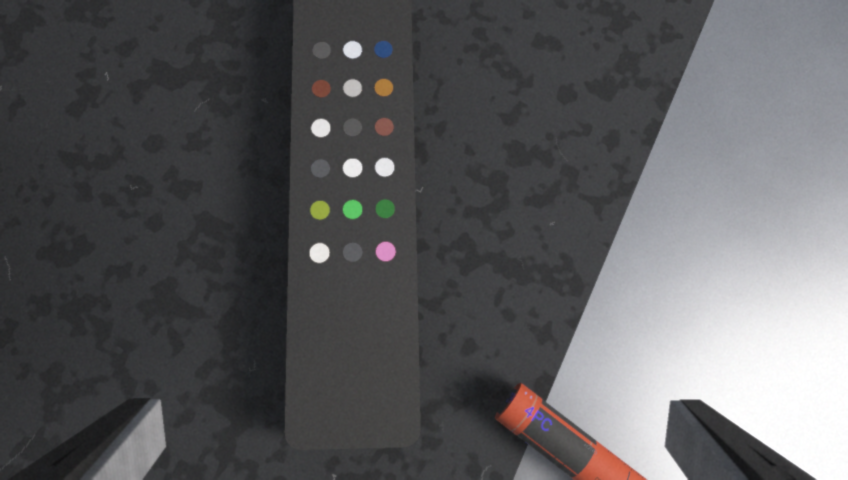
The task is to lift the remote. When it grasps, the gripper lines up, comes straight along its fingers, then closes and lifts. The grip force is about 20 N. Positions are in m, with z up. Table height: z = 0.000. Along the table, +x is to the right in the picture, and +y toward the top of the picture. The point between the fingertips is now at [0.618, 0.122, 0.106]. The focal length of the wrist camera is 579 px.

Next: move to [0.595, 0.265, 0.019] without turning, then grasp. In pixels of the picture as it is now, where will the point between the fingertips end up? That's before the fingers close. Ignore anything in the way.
[358, 16]

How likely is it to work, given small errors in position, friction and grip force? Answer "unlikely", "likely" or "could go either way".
could go either way
